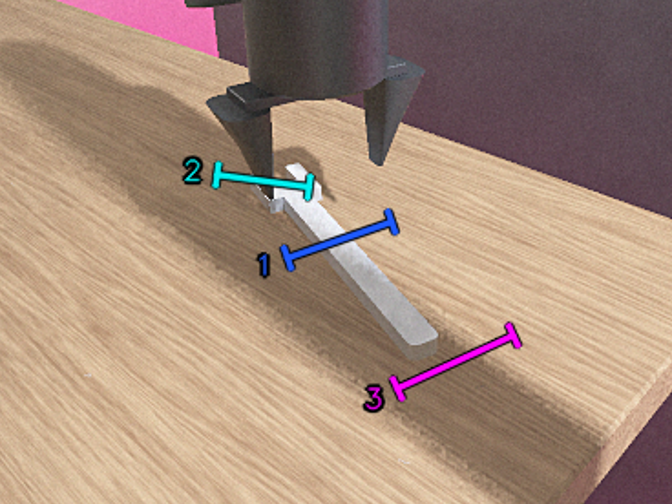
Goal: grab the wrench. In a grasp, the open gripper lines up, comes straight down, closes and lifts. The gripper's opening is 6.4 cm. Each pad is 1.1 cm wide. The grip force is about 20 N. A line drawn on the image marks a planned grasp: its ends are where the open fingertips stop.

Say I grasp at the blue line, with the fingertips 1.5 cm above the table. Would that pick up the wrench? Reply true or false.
false
